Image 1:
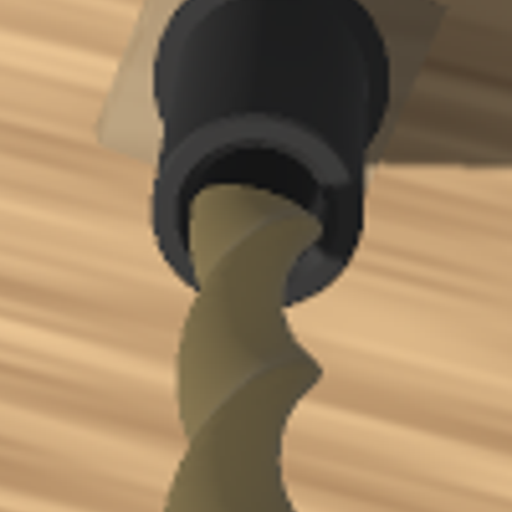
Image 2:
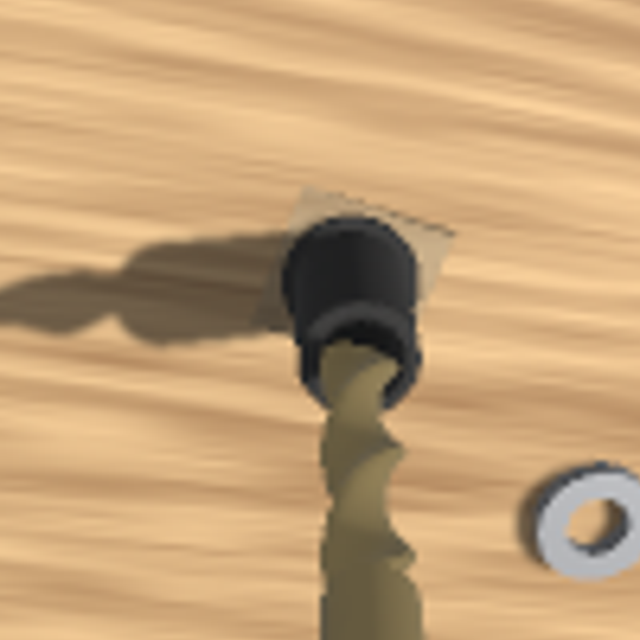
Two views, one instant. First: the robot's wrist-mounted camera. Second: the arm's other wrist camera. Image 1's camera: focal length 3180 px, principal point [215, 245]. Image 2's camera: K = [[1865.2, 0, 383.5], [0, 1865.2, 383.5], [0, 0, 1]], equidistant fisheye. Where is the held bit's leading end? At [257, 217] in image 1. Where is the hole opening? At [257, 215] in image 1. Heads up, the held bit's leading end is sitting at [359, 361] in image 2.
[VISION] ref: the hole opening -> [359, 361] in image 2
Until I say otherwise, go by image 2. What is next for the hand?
It's lined up and straight, so guide it straight in.
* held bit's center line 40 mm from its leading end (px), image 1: [246, 439]
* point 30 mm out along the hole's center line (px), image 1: [240, 375]
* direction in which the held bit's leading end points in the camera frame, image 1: [0.03, -0.39, 0.92]
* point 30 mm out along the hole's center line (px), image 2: [369, 455]
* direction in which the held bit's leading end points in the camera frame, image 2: [-0.03, -0.40, 0.92]
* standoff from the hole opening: 0.3 mm
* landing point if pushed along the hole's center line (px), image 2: [359, 360]
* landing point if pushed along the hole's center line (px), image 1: [257, 215]
